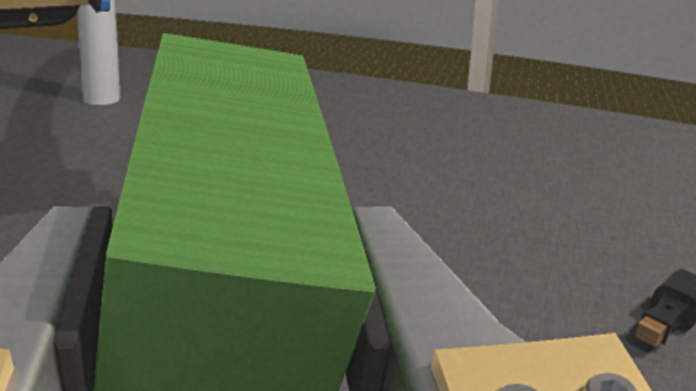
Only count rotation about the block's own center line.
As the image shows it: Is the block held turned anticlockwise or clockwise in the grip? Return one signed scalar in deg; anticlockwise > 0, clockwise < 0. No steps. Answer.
-9.6
